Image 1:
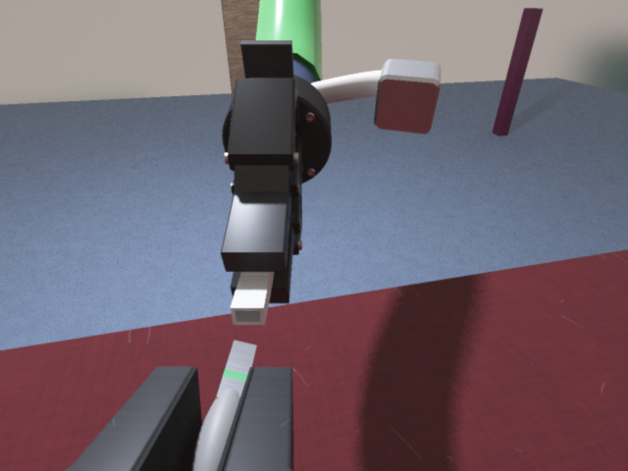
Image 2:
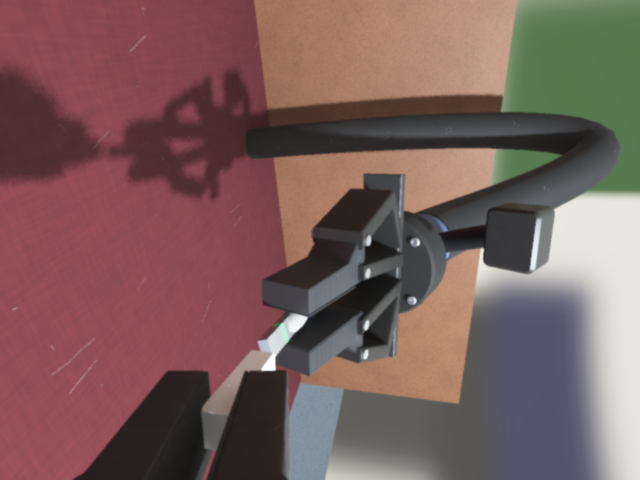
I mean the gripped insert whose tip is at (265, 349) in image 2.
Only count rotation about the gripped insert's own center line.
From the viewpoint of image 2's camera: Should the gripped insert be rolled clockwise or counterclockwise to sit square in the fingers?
Clockwise
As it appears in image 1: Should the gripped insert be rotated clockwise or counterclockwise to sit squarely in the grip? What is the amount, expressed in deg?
Counterclockwise, 17°
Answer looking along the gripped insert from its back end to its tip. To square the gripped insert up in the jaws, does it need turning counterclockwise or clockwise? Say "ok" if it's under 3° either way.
Counterclockwise
